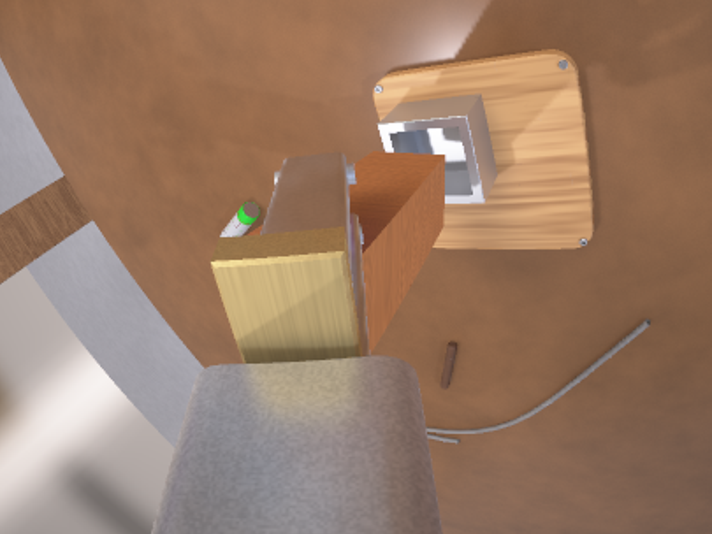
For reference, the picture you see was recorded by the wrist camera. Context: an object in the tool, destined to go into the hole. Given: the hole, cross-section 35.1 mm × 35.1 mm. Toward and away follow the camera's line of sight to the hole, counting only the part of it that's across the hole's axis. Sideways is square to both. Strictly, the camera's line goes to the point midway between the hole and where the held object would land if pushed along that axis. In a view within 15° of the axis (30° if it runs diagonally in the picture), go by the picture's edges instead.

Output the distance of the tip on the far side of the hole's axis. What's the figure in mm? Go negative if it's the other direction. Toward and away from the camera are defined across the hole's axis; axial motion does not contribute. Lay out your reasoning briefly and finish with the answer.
Tip at (409, 188), hole at (431, 164)
Gap along the axis ≈ 20.6 mm
Pushed straight in, it lands at (425, 165)
Its miss has a component of 4.8 px farther from the camera
Scale that way ≈ 1.74 px/mm
Offset = 4.8 / 1.74 = 2.8 mm
Answer: 2.8
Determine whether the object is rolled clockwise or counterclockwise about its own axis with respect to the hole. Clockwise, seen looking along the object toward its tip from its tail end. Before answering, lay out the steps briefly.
Across its tip, its midline runs from (377, 185) to (442, 190)
Matched to the hole, that would run from (377, 191) to (442, 184)
So it's rolled about 10° clockwise
Answer: clockwise
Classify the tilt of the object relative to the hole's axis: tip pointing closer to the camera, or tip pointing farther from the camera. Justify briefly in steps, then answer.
If it were straight, the object would be seen about 39° from end-on
It's seen about 22° from end-on
Its tail end leans 39 - 22 = 17° closer to the camera, so its tip points farther from the camera
Answer: farther
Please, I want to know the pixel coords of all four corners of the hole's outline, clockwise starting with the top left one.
(388, 132), (458, 126), (473, 195), (406, 196)
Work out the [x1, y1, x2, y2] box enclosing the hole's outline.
[388, 126, 473, 196]
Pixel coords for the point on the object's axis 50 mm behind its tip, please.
(372, 229)
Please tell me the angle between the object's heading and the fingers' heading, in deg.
24°
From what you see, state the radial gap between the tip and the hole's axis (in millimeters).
3.2 mm
